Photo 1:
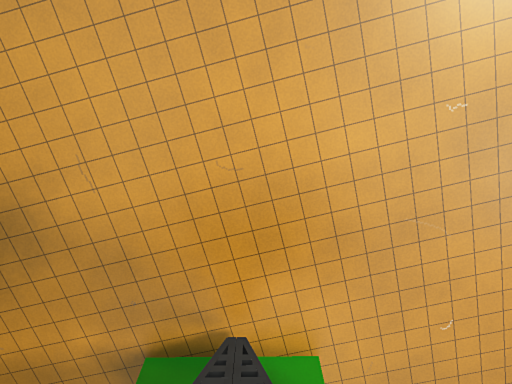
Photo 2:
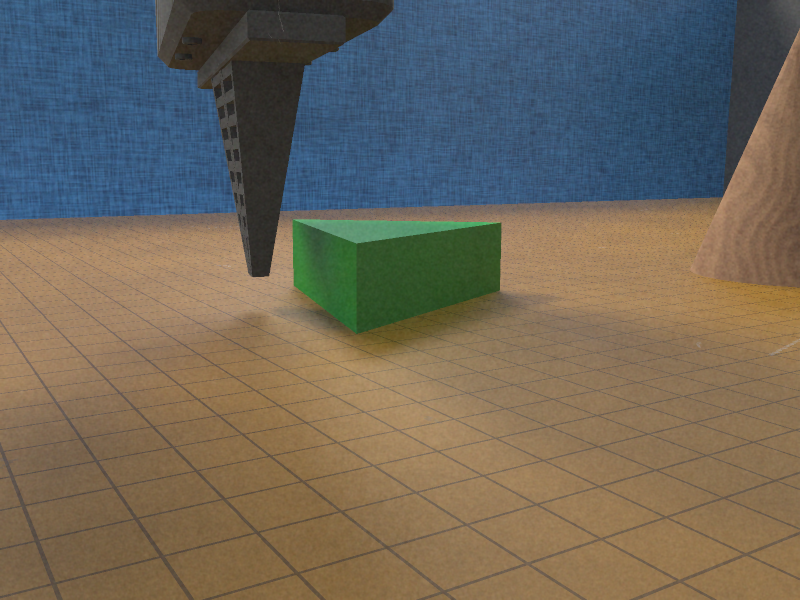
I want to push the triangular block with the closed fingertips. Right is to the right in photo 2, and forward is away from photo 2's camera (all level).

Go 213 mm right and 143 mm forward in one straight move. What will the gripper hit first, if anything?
The triangular block
